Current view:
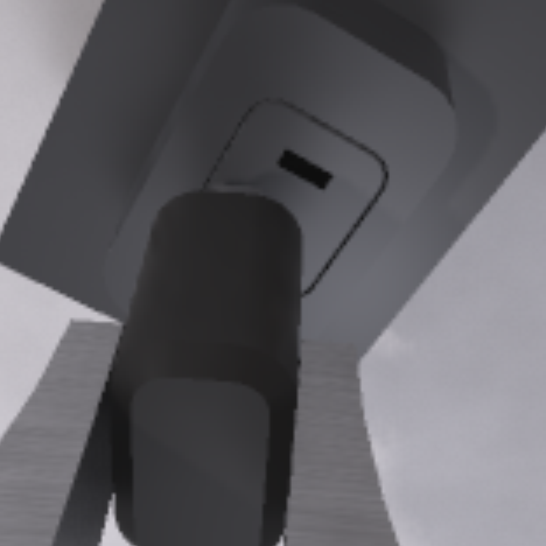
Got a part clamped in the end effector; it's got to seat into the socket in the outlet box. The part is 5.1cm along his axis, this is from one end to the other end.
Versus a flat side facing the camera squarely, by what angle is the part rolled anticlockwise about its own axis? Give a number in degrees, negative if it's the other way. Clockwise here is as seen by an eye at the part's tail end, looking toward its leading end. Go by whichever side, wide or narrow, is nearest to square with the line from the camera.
5

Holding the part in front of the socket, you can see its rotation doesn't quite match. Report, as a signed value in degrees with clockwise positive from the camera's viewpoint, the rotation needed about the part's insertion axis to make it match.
+26 degrees

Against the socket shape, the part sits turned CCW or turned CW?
CCW

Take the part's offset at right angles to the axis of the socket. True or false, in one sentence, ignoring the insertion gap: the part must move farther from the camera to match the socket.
False, it must not move farther from the camera.

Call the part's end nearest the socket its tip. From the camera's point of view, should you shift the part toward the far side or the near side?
The near side

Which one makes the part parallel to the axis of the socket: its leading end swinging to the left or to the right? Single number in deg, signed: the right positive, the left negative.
1

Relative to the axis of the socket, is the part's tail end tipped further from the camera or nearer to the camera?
Nearer
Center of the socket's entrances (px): (281, 206)
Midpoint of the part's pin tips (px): (234, 232)
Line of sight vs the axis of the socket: 28°
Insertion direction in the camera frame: [0.08, -0.65, 0.75]
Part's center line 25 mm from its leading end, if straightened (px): (215, 339)
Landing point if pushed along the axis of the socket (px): (236, 218)
